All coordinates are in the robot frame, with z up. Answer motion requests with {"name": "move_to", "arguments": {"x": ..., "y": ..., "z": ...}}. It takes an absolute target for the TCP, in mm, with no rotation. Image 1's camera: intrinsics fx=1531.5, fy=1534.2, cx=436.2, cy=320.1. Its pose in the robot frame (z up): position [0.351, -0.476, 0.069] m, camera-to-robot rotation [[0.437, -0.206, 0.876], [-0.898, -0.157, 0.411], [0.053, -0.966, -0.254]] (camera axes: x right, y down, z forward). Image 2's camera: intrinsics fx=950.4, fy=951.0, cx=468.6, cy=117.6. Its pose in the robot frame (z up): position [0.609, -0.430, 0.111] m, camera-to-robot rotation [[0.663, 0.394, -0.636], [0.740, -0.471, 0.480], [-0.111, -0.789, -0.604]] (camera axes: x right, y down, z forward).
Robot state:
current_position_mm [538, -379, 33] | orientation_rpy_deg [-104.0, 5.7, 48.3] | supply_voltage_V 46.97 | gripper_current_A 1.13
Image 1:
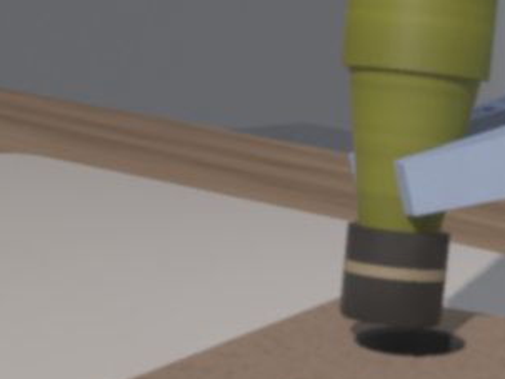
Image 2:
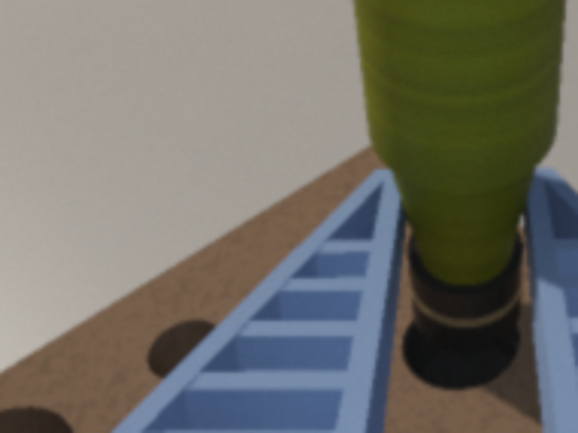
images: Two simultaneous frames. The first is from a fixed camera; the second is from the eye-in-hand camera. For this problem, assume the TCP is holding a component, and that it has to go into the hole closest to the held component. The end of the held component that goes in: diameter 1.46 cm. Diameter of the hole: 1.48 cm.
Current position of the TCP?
[538, -379, 33]
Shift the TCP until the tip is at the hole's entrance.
{"name": "move_to", "arguments": {"x": 539, "y": -382, "z": 30}}
